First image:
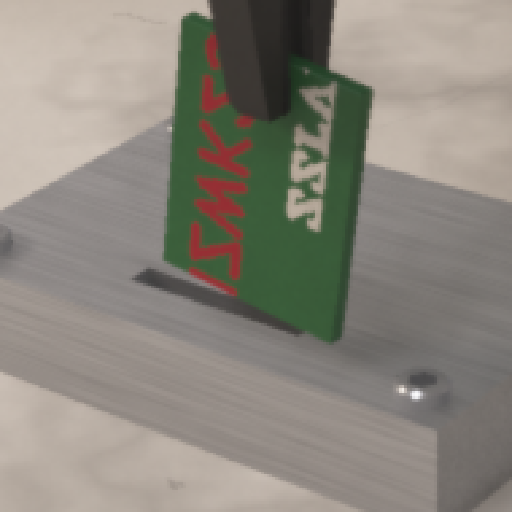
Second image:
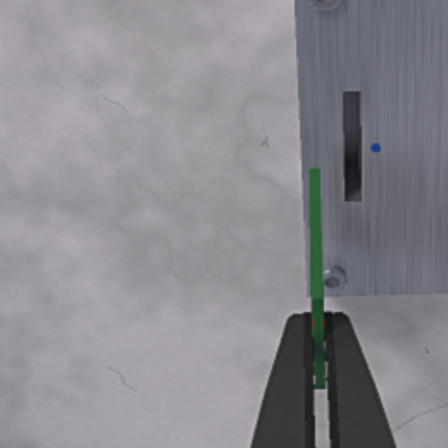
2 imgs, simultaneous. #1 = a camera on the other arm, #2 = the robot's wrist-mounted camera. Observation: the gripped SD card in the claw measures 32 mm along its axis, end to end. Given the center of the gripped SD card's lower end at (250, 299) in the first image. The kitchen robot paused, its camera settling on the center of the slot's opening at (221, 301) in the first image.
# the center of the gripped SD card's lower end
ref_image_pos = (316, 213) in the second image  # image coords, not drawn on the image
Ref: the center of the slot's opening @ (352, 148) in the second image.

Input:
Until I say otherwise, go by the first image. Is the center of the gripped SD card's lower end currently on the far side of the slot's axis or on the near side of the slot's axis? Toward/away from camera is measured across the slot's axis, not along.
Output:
Near side
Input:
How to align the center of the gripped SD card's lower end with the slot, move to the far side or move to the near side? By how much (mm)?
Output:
13 mm to the far side
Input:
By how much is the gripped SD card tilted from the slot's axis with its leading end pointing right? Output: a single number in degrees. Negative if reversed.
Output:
-6
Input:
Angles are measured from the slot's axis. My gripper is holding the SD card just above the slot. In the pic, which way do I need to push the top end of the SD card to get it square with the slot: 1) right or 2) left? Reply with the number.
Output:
2
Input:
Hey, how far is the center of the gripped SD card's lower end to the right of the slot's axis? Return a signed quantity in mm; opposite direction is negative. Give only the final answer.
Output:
3
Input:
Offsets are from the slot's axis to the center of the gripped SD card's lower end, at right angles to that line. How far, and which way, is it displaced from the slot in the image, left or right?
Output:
3 mm right
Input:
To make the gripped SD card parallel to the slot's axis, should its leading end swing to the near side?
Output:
Yes
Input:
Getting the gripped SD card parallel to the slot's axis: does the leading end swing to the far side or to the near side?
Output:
Near side
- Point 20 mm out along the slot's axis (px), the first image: (214, 149)
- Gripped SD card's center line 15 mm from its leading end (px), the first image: (261, 187)
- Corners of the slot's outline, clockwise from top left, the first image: (130, 279), (148, 267), (316, 324), (298, 336)
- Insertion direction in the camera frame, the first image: [0.08, 0.88, 0.47]
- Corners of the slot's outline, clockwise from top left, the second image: (342, 91), (361, 91), (362, 201), (344, 201)
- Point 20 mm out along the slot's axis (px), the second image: (358, 206)
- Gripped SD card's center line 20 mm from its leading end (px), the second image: (317, 291)
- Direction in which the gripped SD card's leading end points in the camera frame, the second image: [0.02, -0.58, 0.81]
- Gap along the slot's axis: 7 mm
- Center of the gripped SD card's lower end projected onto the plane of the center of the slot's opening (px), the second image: (315, 193)
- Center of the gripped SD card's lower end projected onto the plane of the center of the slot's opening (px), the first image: (252, 352)
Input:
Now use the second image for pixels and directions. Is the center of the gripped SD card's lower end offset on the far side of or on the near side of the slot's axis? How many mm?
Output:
10 mm to the far side
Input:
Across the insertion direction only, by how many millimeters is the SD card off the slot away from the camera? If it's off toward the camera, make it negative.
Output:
+10 mm
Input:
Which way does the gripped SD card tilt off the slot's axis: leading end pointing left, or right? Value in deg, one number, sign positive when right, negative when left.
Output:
1
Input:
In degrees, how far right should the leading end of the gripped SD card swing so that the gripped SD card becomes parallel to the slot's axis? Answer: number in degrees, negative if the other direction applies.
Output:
-1
